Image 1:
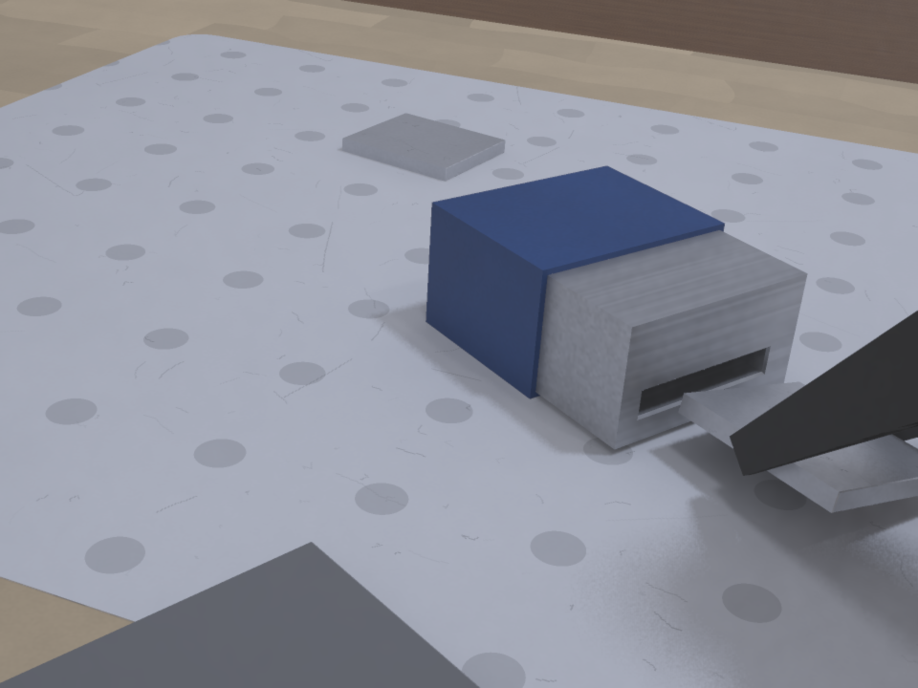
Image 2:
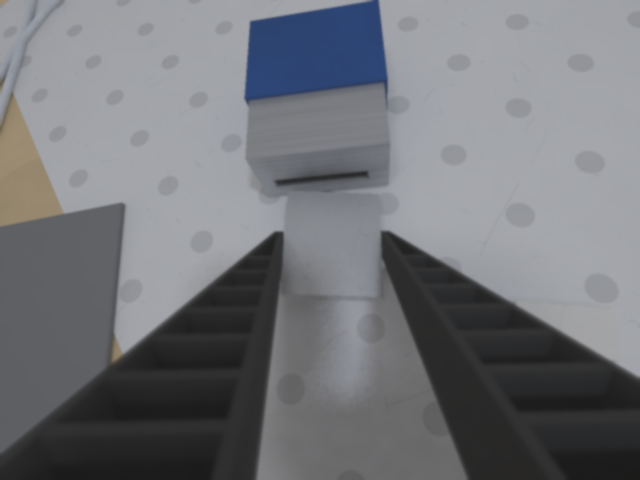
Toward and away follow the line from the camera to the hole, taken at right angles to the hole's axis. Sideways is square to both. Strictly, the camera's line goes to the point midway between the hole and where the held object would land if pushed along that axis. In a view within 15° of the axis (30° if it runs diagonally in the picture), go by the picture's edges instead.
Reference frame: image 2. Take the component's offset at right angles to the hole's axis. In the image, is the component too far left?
No
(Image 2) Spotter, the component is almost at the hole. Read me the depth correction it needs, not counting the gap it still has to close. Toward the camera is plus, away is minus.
+1 mm
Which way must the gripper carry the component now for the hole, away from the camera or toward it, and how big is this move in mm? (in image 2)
Toward the camera, 1 mm.
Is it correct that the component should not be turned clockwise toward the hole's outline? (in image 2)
Yes
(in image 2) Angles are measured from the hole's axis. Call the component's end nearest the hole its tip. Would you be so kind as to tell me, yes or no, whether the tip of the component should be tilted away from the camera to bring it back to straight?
No
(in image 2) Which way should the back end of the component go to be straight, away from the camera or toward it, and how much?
Away from the camera, 2 degrees.
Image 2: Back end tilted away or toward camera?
toward
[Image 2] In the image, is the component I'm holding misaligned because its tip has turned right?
Yes
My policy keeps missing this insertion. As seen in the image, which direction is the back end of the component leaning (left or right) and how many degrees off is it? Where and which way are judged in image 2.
Left, 3 degrees
